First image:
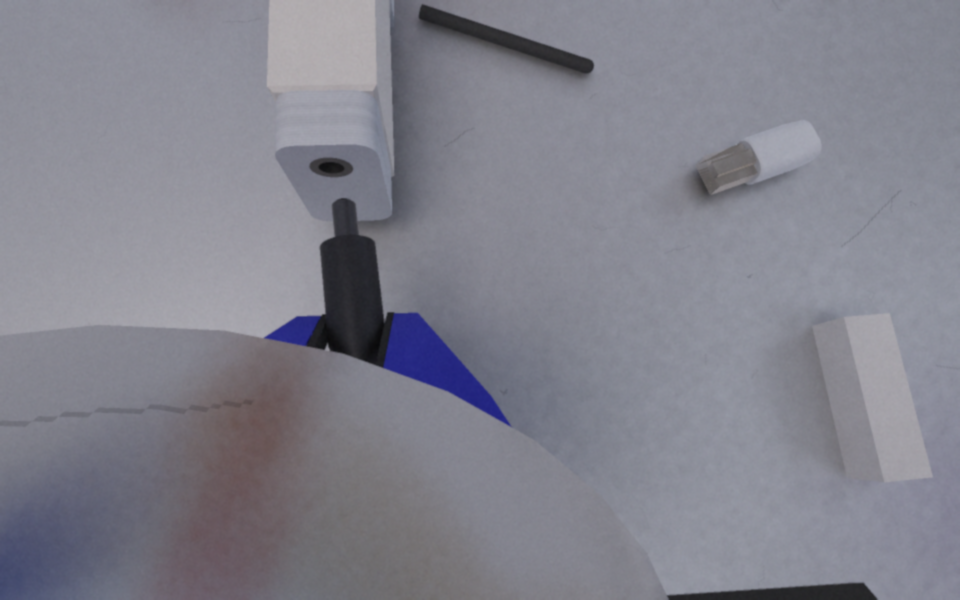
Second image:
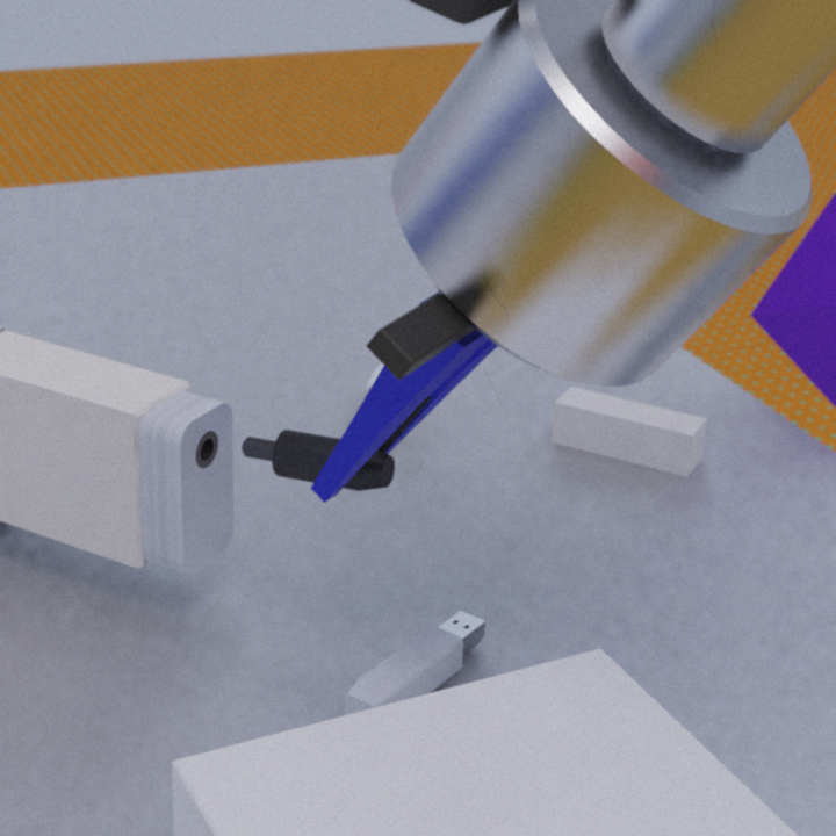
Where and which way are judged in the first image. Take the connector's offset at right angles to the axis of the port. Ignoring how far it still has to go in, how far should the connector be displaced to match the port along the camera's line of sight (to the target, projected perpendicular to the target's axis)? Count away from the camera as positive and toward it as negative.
+2.9 mm

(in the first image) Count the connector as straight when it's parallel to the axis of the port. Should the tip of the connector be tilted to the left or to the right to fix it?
The tip should be tilted to the right.

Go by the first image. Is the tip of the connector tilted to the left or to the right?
The tip is tilted to the left.

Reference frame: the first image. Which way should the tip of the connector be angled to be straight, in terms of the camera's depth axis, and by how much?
Toward the camera, 4°

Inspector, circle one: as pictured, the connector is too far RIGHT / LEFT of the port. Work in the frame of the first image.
Right

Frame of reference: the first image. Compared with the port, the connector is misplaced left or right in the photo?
Right

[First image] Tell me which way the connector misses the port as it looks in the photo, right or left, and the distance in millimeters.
Right, 2.7 millimeters
